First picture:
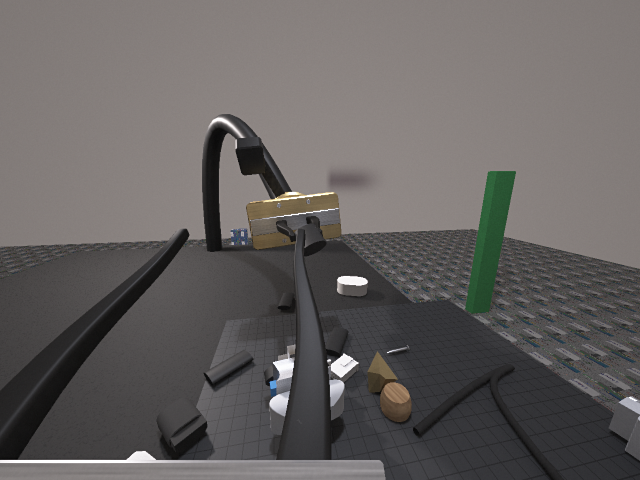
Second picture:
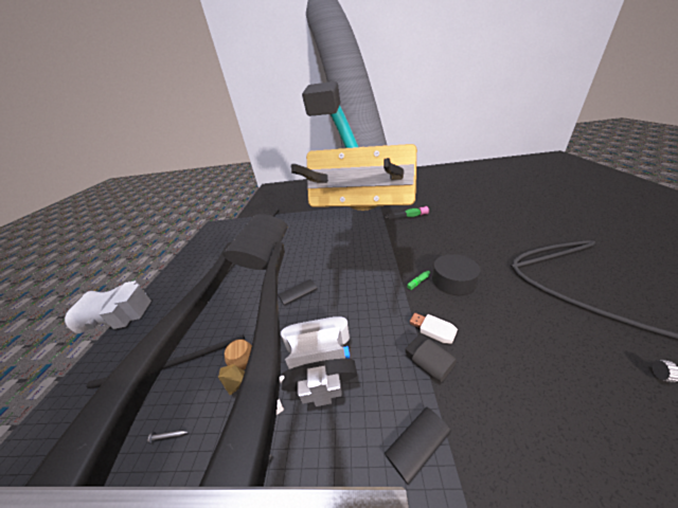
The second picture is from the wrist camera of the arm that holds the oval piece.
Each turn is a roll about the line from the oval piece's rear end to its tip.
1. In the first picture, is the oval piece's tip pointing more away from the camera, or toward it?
toward
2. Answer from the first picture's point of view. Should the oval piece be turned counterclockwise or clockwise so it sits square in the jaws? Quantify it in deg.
19 degrees clockwise
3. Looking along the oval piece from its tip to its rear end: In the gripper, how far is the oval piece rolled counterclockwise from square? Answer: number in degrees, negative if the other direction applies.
19
